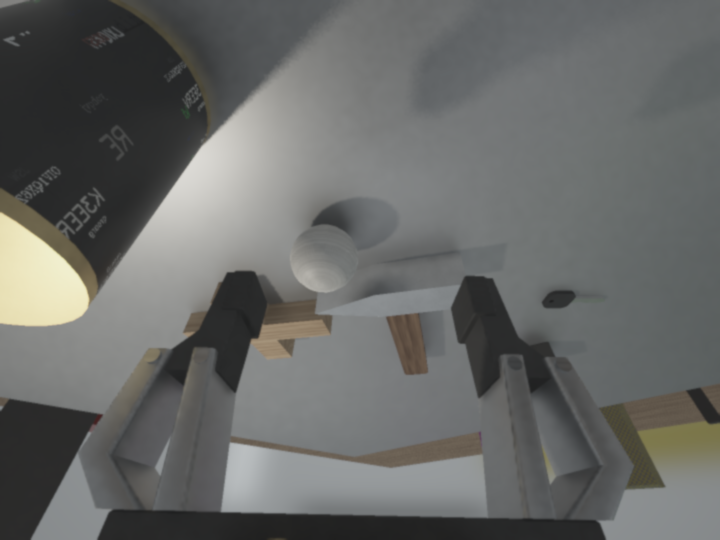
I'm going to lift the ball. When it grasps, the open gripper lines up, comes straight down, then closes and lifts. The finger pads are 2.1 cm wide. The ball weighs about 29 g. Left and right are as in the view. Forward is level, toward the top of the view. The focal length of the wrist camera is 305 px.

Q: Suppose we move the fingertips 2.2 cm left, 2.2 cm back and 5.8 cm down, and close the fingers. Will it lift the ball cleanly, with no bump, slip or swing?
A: No.

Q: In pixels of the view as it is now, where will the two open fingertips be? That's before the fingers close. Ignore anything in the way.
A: (256, 231) and (392, 235)
